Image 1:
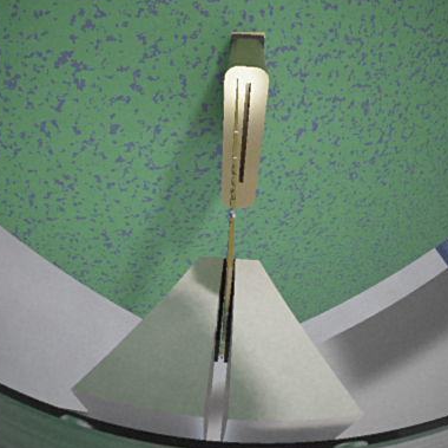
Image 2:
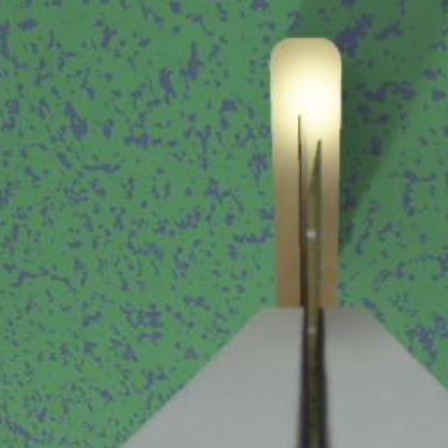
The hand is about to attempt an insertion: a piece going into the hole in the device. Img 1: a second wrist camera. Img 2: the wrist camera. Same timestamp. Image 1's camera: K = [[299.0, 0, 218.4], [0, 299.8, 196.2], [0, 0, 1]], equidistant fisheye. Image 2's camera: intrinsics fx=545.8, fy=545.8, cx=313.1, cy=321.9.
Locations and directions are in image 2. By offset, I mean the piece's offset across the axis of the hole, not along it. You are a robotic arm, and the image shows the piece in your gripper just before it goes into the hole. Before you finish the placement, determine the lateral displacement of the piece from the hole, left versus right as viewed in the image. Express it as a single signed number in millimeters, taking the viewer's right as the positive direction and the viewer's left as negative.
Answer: +5 mm

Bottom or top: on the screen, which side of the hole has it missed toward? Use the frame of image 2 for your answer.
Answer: bottom
